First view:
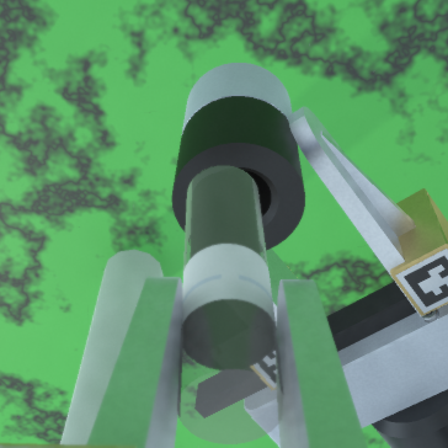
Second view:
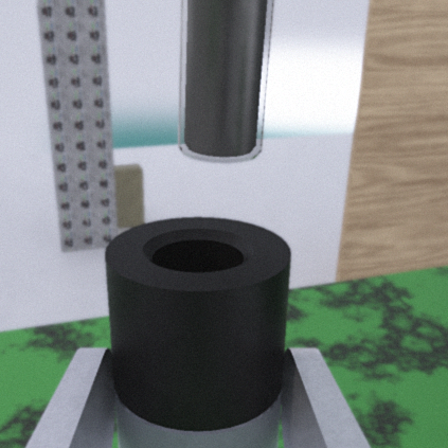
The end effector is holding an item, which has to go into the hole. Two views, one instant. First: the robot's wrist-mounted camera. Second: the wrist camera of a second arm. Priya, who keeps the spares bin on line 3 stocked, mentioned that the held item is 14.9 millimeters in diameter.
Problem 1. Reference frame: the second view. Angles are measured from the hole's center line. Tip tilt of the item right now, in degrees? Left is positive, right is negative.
+2.0°
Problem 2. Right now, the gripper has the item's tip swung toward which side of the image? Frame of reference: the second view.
Left
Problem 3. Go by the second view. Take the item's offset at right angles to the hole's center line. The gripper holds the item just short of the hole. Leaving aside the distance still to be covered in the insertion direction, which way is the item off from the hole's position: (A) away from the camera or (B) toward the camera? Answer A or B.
A
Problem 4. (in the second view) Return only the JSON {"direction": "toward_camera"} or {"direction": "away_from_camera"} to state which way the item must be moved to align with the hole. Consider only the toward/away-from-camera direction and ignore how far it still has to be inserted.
{"direction": "toward_camera"}
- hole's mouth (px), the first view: [238, 201]
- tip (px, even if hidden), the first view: [222, 193]
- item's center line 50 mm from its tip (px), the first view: [230, 379]
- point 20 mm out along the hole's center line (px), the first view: [238, 253]
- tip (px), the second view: [219, 152]
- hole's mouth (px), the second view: [198, 248]
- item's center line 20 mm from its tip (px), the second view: [225, 32]
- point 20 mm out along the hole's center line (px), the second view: [198, 131]
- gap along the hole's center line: 14 mm
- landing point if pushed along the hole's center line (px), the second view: [218, 225]
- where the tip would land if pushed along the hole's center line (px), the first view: [224, 161]
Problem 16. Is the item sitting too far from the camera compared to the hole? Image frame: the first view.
No
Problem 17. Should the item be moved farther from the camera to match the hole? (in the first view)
Yes
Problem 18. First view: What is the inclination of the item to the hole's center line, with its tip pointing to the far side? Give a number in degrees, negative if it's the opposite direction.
0.0
